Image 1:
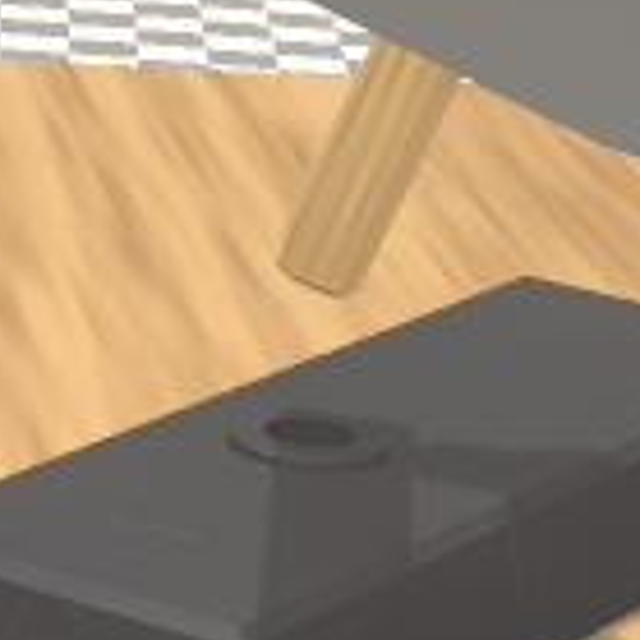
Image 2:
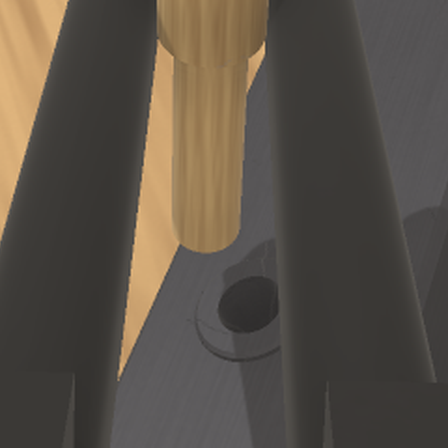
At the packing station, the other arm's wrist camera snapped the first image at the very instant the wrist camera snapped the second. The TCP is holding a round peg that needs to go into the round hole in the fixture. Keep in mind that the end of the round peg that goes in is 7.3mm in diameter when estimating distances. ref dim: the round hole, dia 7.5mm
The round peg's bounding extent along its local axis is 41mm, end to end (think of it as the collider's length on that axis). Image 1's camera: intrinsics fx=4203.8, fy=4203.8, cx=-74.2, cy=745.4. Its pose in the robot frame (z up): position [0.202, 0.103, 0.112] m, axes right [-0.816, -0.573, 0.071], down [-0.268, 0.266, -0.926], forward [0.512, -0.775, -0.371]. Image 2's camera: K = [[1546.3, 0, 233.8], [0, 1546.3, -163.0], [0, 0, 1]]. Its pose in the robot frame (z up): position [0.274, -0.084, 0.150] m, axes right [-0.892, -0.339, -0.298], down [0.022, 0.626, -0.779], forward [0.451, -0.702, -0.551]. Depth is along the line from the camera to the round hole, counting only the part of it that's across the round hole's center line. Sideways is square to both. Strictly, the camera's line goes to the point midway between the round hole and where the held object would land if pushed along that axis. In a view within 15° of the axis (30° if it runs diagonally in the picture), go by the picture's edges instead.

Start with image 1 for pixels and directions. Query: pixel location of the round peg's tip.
[312, 276]
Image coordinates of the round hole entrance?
[310, 432]
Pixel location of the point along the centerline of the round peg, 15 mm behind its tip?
[396, 103]
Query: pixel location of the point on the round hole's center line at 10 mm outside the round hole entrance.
[323, 307]
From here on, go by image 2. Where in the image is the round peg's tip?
[205, 228]
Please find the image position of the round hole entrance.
[250, 304]
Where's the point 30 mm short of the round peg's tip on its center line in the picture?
[212, 23]
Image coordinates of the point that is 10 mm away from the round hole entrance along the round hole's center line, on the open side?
[222, 246]
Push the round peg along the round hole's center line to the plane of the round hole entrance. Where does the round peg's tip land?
[238, 298]
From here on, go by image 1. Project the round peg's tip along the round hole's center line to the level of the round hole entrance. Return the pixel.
[296, 426]
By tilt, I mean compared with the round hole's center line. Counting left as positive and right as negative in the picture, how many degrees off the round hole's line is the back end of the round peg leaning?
-19°
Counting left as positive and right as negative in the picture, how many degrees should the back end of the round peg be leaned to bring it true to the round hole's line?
19°
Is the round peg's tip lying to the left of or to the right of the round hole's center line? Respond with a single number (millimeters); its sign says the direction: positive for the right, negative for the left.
-1.1
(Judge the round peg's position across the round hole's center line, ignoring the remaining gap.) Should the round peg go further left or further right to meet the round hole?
right
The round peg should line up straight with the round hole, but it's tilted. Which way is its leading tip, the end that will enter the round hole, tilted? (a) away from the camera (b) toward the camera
a
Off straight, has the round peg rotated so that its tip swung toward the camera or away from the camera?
Away from the camera
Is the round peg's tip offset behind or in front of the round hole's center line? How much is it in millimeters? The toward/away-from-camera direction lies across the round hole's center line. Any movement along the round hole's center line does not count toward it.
Behind, 1.3 mm
